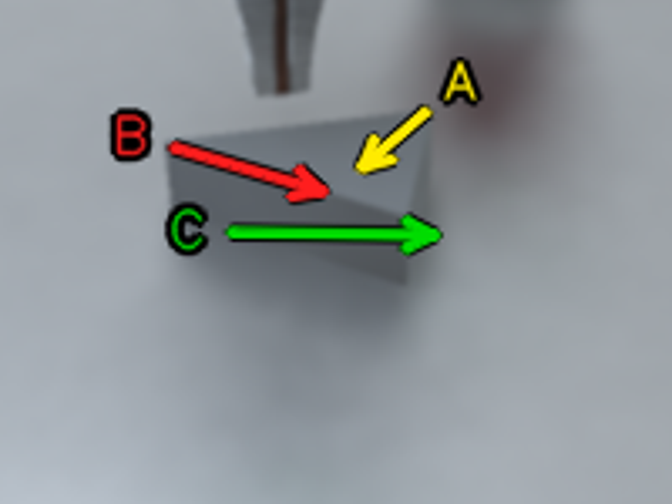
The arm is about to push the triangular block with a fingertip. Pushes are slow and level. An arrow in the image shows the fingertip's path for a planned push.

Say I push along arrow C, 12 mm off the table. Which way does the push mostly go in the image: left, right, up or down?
right

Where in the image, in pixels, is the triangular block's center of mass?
(334, 187)

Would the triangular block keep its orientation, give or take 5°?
No.
